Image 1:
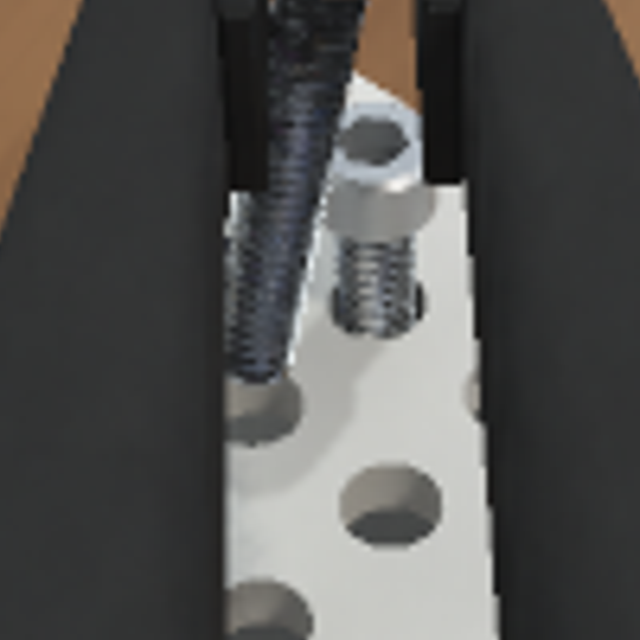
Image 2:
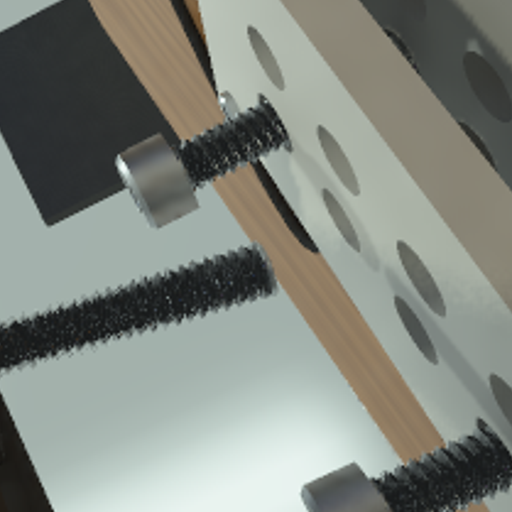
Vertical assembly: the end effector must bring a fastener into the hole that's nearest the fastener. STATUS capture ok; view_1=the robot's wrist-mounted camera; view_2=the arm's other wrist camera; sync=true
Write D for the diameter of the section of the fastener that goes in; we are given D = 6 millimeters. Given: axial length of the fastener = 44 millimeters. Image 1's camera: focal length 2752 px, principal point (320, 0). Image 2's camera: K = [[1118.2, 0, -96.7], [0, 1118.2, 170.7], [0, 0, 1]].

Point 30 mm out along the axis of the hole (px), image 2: (77, 347)
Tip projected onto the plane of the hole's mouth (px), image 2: (351, 227)
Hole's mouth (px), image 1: (253, 406)
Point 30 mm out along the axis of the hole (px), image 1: (232, 110)
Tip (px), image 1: (250, 356)
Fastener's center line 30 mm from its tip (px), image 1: (310, 43)
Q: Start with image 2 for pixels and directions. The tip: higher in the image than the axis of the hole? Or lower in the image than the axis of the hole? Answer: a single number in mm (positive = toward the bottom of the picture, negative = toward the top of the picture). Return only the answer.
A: 1.1
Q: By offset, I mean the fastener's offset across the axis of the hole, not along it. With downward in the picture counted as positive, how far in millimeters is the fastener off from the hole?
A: +1.1 mm
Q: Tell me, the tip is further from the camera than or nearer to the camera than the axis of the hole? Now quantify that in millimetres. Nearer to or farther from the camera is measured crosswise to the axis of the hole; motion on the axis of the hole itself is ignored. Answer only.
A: Nearer, 2.9 mm
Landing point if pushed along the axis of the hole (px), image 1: (256, 440)
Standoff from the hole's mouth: 9.2 mm
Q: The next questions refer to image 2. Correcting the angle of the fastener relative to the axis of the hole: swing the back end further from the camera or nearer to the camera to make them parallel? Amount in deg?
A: Further, 4 deg
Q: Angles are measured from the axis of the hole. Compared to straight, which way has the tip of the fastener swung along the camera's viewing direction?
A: Away from the camera
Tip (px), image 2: (267, 268)
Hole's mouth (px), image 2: (340, 219)
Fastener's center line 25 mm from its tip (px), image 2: (29, 340)
